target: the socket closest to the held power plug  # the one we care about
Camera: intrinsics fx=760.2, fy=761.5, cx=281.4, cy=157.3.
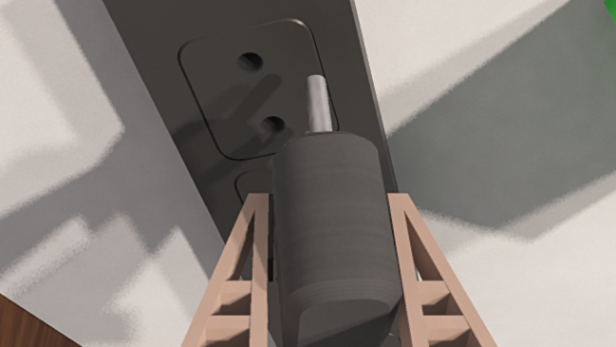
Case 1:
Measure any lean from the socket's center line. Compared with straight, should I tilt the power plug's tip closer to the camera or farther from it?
Farther from the camera.
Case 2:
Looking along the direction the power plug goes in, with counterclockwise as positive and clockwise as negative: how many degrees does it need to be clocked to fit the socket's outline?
15°
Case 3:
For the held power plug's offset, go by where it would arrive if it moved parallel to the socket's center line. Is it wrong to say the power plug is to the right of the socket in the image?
No
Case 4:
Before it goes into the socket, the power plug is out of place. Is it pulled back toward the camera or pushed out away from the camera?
Pulled back
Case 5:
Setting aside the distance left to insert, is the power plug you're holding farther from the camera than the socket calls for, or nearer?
Nearer
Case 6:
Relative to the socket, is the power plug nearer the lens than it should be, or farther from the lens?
Nearer
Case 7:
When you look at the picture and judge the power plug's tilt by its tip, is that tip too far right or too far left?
The tip is too far left.
